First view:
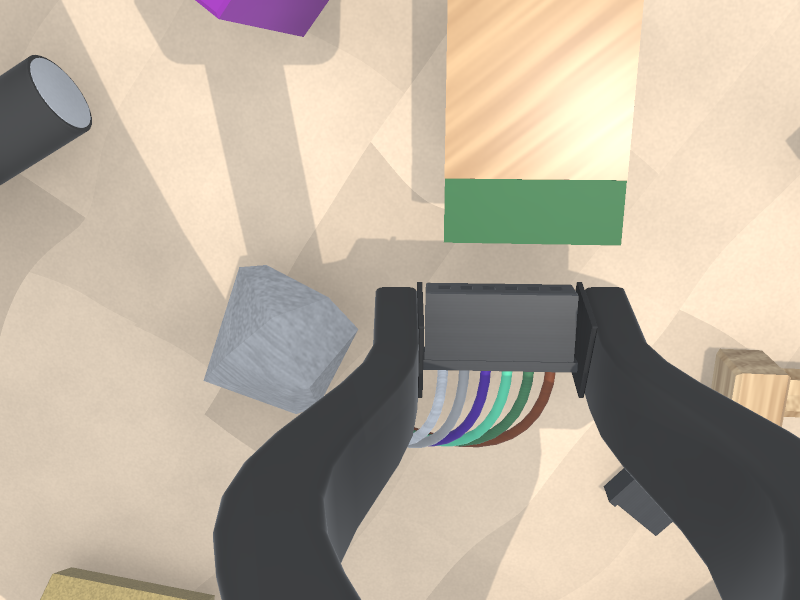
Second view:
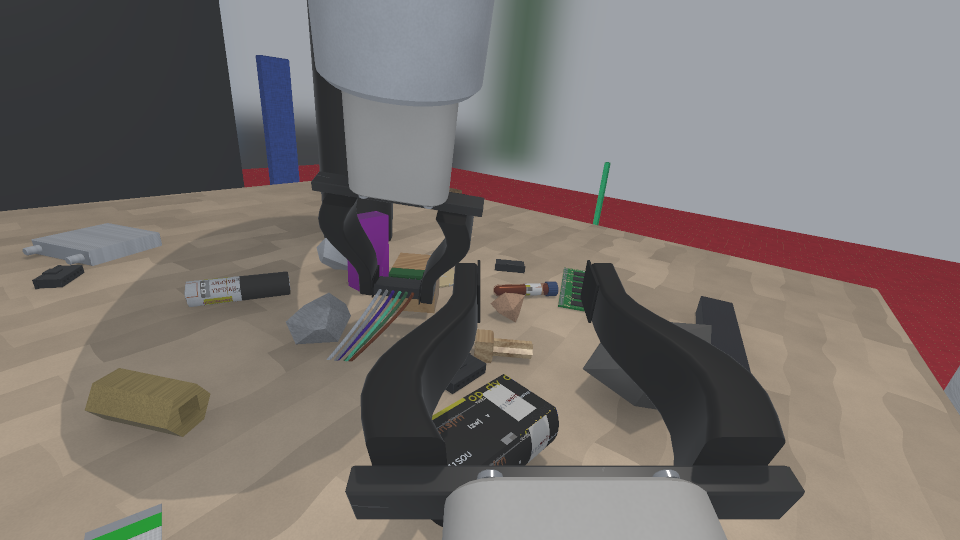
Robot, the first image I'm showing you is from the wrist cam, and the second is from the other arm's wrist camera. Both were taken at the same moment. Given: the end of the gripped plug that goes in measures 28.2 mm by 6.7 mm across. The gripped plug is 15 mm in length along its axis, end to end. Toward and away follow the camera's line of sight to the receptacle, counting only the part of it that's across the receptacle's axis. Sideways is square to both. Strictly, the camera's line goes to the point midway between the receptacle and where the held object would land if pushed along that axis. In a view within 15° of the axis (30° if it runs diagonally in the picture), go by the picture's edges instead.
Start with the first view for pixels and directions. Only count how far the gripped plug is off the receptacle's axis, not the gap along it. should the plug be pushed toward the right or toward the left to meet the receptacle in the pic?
toward the right

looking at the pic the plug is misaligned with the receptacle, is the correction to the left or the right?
to the right

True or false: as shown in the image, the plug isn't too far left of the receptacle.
False

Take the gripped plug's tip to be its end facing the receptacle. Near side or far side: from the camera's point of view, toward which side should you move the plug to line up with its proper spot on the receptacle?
Far side
